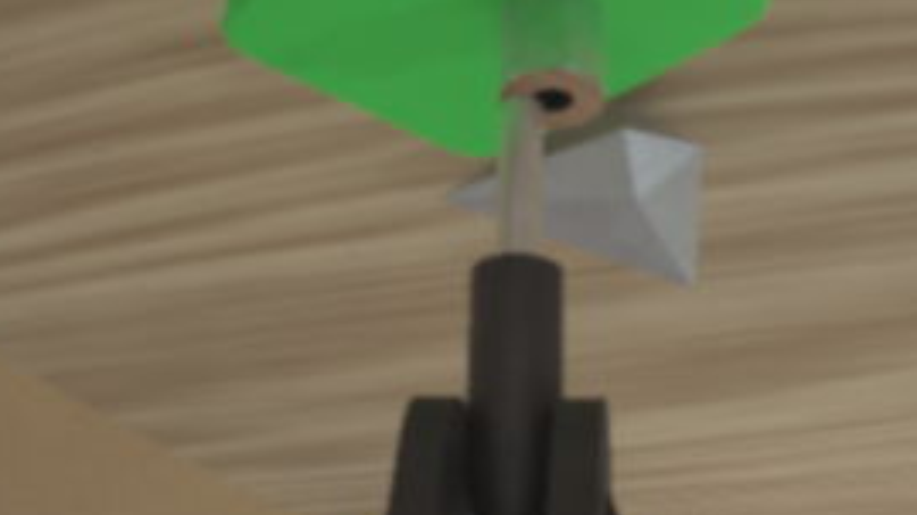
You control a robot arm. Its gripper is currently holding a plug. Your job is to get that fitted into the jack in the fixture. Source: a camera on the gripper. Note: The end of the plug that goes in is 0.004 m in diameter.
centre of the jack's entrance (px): (551, 100)
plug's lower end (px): (521, 103)
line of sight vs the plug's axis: 56 degrees
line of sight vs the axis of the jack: 56 degrees
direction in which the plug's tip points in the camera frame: [-0.04, -0.92, 0.40]
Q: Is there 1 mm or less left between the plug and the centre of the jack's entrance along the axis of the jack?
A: yes
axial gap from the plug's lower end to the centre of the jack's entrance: 0 mm
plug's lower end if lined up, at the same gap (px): (552, 101)
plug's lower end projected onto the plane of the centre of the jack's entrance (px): (521, 101)
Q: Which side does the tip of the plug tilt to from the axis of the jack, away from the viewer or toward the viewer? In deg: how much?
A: 1 degree away
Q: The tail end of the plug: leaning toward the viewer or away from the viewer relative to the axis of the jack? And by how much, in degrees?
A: 1 degree toward
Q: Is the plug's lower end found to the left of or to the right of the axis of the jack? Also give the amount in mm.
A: 3 mm left
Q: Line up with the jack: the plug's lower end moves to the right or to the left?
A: right
